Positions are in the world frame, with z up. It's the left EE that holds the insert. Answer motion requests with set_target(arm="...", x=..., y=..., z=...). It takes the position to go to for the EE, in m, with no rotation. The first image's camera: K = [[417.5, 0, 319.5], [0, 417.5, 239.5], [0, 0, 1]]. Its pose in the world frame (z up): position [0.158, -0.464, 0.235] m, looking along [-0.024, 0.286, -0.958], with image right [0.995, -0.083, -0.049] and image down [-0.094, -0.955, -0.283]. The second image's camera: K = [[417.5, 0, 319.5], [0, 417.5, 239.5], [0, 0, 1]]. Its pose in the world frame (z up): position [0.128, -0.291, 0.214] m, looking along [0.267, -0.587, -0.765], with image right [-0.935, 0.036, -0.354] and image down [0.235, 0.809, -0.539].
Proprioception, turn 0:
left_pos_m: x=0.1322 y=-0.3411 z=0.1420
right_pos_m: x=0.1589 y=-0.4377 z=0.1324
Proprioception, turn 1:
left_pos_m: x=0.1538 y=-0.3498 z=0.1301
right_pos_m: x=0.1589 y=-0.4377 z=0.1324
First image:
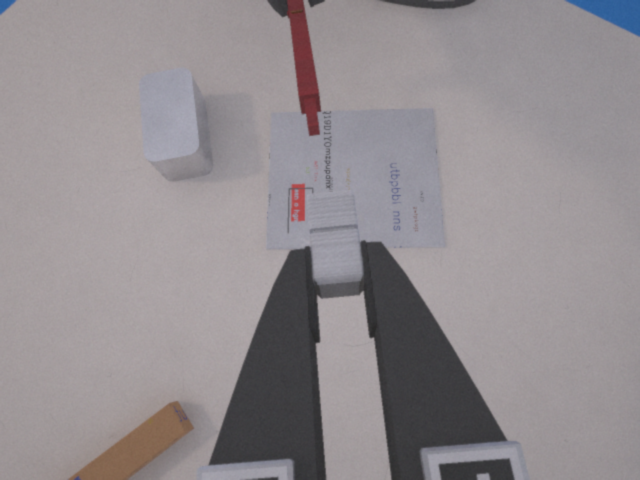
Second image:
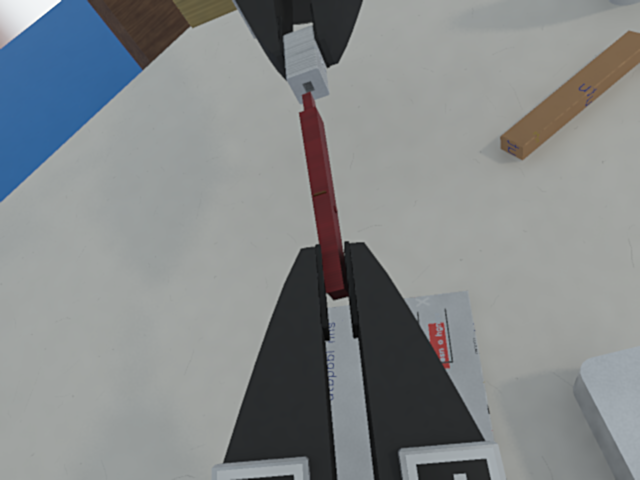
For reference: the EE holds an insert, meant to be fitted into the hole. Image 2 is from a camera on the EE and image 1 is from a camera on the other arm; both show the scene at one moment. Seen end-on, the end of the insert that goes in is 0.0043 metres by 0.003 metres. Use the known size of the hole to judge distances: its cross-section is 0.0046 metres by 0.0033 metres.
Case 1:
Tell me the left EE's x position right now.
0.1538 m
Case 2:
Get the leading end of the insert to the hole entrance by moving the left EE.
set_target(arm="left", x=0.1565, y=-0.3679, z=0.1222)
